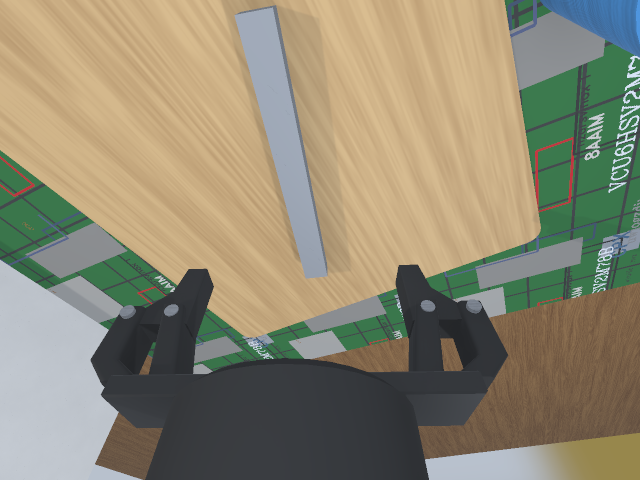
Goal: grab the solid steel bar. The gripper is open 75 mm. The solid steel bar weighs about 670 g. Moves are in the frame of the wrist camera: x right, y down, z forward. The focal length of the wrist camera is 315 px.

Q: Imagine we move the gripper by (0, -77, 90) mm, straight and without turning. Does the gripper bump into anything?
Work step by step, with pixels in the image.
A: Path of the gripper's tip: (303, 276) to (310, 149)
Height above the table: 148 mm to 30 mm
Nothing is in the way.
Answer: No.
